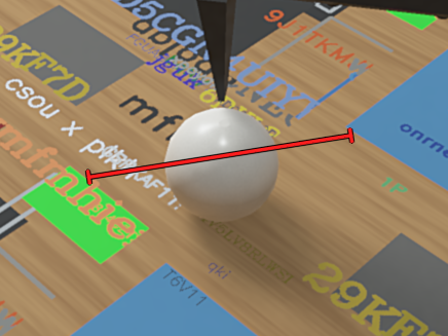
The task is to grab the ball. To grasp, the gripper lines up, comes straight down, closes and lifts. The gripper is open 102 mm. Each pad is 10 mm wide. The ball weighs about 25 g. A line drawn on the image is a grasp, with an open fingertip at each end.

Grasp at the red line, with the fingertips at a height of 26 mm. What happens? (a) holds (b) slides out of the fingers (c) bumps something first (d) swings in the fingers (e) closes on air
a
